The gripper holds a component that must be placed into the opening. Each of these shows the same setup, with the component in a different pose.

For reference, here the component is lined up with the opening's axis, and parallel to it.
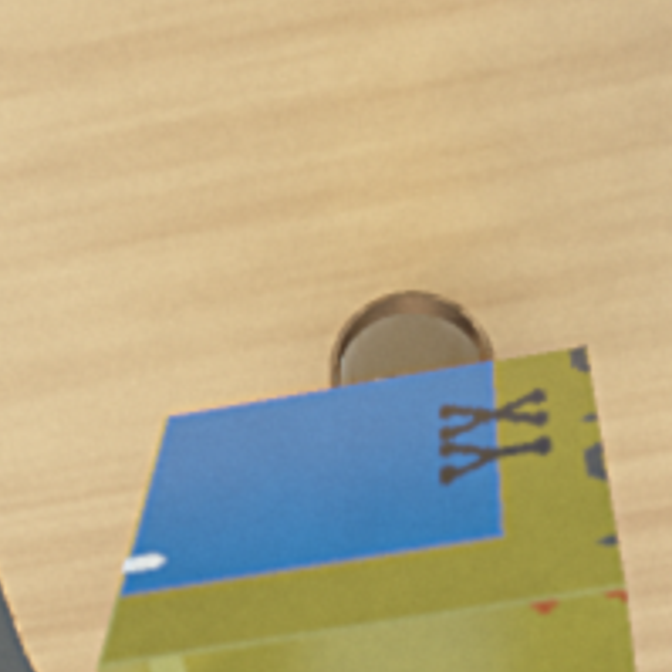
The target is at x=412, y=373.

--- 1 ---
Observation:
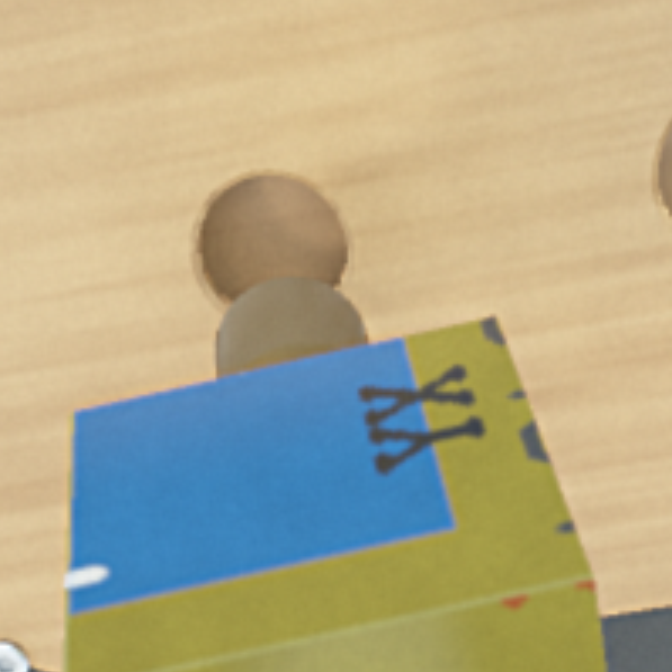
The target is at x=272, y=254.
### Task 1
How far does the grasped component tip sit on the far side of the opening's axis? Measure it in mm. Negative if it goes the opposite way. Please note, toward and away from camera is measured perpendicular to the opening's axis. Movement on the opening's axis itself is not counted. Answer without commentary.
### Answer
+3.0

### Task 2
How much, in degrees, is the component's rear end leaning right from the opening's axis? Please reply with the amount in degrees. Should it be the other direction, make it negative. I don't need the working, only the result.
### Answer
+8

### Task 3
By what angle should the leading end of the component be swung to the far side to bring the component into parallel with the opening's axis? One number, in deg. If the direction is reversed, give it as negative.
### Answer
+1
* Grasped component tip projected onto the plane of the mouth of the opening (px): x=299, y=295

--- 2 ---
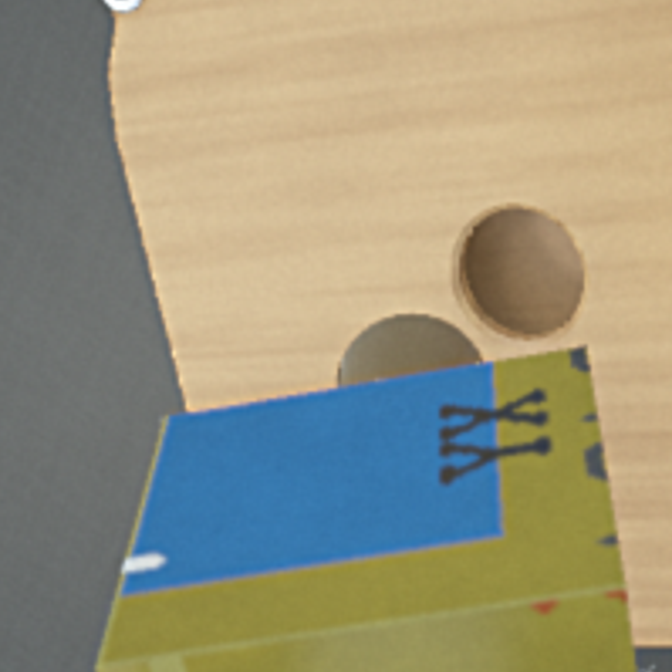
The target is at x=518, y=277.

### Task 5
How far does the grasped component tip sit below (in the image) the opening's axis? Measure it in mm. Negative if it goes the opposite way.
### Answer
-2.0

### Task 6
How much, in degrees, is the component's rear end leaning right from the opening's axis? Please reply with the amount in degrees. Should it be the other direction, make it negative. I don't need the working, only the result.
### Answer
+21
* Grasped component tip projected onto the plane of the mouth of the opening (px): x=531, y=258

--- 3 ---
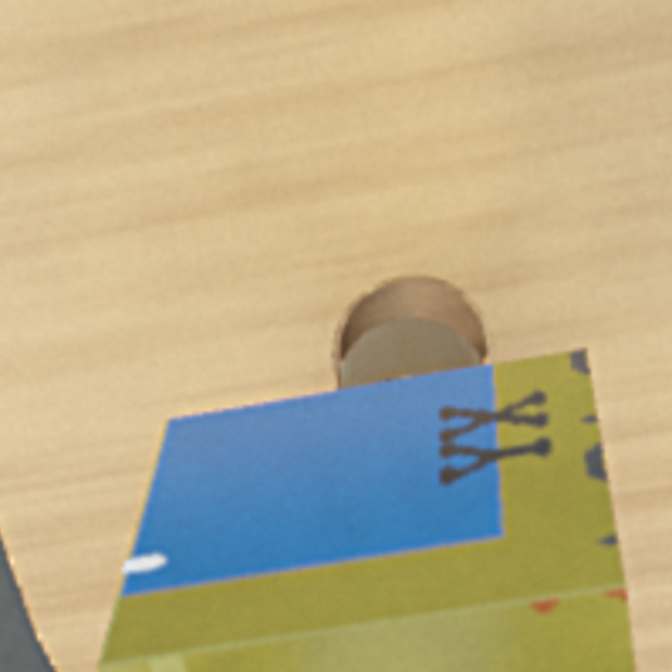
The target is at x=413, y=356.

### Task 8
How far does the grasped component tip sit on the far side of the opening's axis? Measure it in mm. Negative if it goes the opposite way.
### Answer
0.0

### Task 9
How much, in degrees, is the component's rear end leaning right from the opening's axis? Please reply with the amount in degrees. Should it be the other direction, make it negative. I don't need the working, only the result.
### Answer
0

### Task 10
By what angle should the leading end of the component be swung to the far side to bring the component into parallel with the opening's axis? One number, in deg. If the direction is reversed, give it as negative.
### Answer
0
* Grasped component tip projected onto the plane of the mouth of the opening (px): x=413, y=355

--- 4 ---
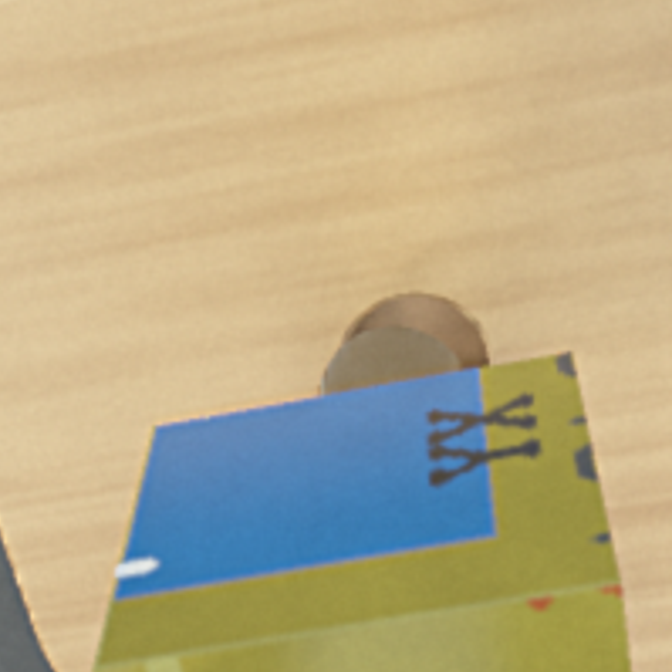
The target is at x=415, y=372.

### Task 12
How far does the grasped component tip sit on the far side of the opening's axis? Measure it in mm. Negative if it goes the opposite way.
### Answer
-0.8

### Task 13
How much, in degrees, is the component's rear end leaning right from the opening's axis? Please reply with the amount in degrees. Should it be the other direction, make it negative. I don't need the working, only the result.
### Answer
+1

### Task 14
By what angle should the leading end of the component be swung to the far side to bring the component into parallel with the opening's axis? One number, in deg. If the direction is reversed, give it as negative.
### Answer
-1
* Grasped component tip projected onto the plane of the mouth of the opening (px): x=395, y=362

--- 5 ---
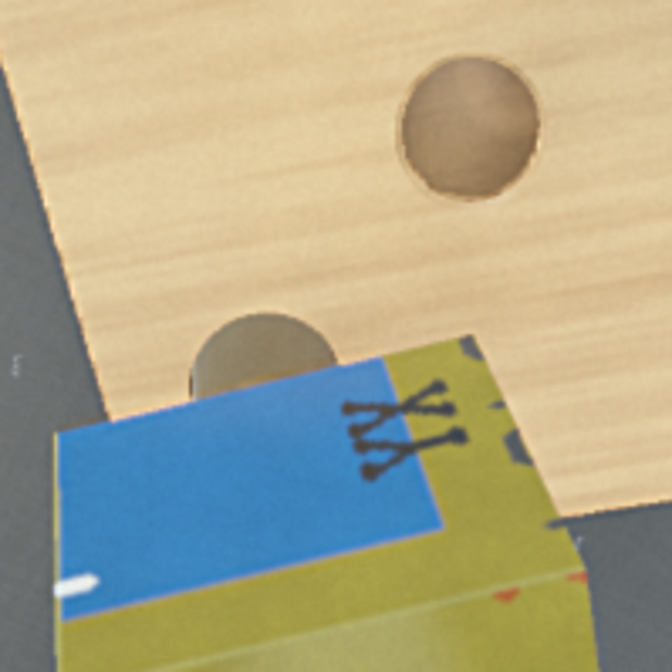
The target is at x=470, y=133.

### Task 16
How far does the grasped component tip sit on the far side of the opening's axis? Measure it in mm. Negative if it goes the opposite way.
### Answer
+12.2

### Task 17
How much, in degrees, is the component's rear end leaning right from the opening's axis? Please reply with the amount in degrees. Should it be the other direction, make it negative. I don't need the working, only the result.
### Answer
+10
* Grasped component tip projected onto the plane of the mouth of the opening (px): x=289, y=251

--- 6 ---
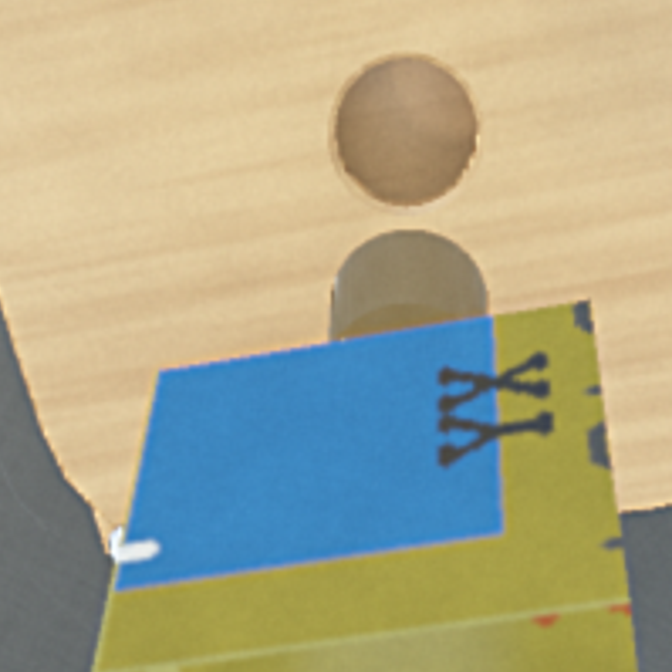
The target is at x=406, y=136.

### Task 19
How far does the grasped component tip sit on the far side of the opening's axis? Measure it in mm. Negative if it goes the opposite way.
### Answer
+5.3

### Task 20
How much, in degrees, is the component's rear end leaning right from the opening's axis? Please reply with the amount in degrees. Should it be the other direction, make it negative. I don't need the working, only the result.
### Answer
0

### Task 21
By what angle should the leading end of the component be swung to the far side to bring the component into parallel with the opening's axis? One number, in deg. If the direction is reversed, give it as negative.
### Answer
+7
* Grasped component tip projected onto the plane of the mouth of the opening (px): x=412, y=197

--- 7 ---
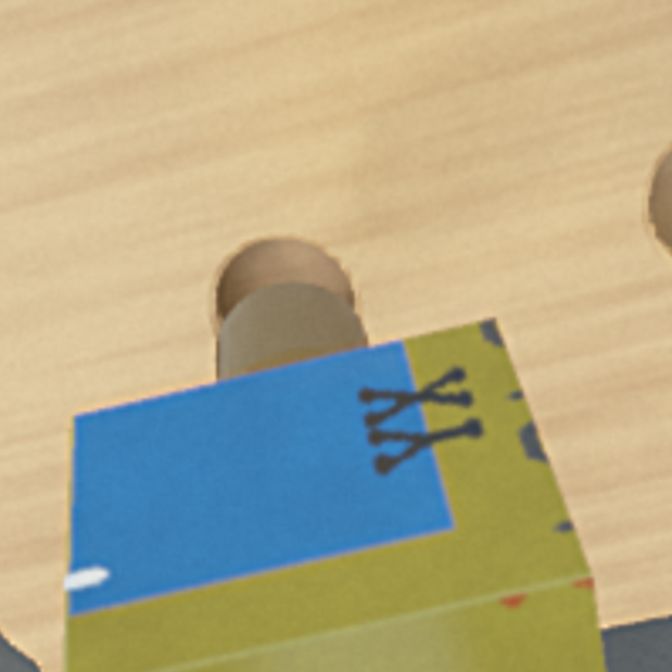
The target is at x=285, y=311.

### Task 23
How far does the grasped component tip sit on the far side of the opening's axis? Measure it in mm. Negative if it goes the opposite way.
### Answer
-4.1

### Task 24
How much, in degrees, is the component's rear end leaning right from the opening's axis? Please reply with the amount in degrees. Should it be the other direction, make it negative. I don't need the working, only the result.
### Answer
+10

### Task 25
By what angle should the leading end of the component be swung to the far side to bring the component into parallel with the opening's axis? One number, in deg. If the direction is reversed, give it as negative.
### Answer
-3
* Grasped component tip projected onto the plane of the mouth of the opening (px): x=310, y=271
